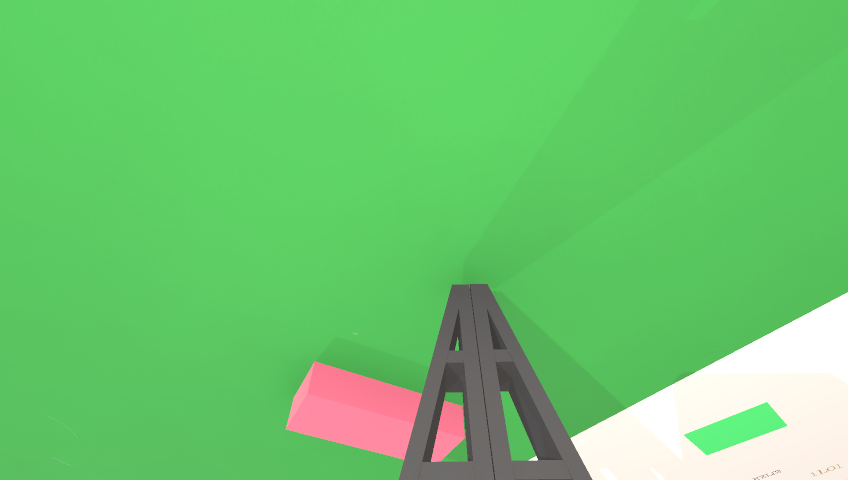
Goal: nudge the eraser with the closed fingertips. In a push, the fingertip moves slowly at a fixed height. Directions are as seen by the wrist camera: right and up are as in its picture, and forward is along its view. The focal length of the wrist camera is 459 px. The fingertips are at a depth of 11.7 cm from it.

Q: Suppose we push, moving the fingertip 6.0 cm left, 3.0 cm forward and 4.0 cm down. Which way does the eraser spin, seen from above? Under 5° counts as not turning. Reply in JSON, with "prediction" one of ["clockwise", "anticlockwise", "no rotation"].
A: {"prediction": "anticlockwise"}
